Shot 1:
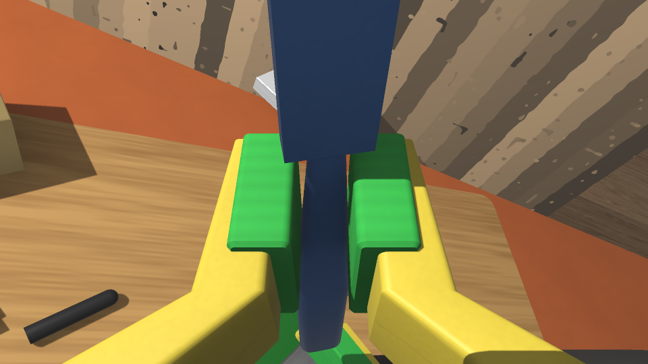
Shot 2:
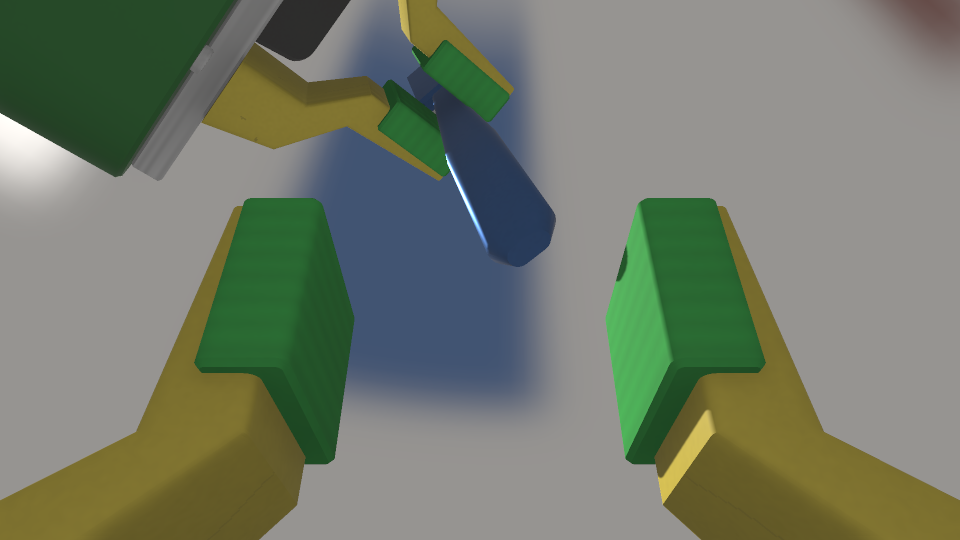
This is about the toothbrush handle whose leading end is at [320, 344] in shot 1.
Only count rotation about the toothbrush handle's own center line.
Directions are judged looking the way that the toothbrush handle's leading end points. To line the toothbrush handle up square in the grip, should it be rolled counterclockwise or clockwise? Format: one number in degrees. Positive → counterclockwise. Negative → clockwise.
-11

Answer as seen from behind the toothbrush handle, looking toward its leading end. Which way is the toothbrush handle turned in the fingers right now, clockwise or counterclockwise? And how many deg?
counterclockwise, 11°

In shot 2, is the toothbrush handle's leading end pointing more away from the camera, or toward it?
toward

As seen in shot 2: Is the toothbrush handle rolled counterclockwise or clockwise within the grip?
clockwise
